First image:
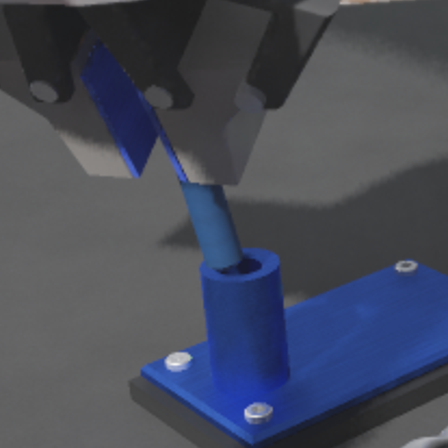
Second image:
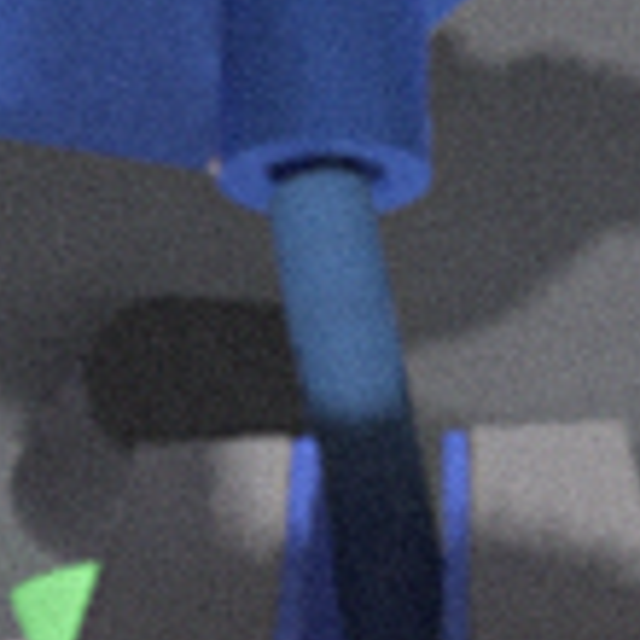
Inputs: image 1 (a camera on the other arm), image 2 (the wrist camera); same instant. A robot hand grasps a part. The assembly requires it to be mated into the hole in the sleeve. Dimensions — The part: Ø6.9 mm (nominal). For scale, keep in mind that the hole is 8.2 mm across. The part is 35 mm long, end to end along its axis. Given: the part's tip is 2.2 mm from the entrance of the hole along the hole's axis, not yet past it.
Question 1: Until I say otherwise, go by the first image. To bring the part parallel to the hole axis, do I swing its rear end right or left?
right
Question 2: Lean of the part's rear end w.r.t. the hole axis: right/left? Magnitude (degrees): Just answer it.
left, 10.5°
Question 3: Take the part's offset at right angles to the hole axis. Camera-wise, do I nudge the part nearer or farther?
farther
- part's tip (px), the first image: (226, 265)
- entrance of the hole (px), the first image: (239, 264)
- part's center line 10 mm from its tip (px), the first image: (210, 215)
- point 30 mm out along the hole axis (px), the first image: (223, 107)
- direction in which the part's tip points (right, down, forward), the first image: [0.25, 0.90, 0.36]
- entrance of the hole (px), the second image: (324, 180)
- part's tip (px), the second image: (316, 182)
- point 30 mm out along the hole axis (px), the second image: (333, 612)
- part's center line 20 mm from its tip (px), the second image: (369, 463)
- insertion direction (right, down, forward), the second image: [-0.05, -0.96, 0.28]
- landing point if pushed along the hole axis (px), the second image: (315, 150)
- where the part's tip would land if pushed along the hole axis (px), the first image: (227, 276)
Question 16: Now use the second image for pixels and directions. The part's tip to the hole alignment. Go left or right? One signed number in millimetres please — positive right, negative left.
+0.6
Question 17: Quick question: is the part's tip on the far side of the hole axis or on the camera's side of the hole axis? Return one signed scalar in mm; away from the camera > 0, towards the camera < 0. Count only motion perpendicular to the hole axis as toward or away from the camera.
-5.2
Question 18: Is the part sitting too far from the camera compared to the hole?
No
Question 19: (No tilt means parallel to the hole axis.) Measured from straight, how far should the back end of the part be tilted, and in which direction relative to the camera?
6.0°, away from the camera
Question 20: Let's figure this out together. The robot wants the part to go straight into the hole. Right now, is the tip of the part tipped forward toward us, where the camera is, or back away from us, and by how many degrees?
Back away from us, 6.0 degrees.
